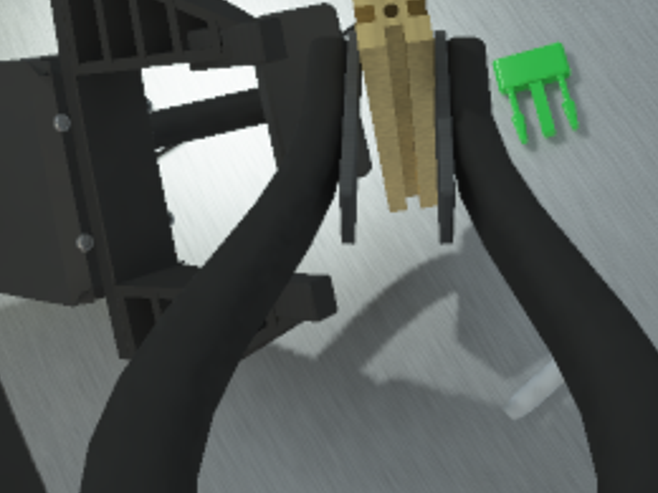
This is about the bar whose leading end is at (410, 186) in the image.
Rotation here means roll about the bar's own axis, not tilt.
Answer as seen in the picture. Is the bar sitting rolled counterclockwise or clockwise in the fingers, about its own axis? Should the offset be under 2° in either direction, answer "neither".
Counterclockwise
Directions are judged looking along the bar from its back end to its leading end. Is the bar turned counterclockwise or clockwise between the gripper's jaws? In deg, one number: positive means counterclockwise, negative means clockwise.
+8
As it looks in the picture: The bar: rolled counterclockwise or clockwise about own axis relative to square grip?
Counterclockwise
